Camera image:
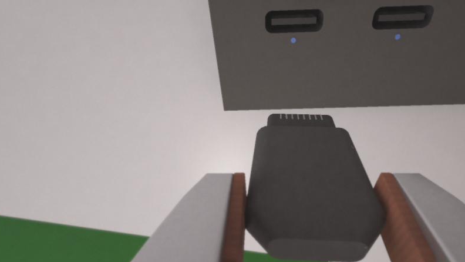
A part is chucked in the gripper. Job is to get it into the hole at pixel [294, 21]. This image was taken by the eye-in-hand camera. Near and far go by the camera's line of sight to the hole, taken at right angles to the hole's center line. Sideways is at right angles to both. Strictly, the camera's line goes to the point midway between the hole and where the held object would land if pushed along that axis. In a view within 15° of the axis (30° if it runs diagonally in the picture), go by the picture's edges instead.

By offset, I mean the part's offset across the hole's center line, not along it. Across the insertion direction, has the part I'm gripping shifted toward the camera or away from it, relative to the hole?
It has shifted away from the camera.

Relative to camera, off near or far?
Far

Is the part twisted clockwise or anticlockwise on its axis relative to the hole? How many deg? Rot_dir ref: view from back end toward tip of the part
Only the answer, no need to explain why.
clockwise, 1.8 degrees

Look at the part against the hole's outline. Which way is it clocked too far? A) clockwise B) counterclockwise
A

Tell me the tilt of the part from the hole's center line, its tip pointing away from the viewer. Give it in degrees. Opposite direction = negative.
1.8

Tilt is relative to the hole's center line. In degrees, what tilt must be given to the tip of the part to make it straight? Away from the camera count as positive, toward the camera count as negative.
-1.8°

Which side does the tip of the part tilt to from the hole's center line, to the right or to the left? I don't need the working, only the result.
right

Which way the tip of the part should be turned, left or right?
It should be turned to the left.

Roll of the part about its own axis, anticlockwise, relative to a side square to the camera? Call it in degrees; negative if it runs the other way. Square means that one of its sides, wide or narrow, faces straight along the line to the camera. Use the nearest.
-11.7
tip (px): [299, 123]
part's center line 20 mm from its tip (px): [304, 157]
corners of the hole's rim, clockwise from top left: [264, 10], [324, 8], [322, 31], [265, 33]
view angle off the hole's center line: 9.8 degrees
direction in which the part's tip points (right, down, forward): [0.05, -0.60, 0.80]

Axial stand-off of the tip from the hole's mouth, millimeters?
Unclear when looking along the axis: roughly 29 to 41 mm. A look from the side would help.
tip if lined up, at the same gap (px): [305, 40]
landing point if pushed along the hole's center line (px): [291, 85]
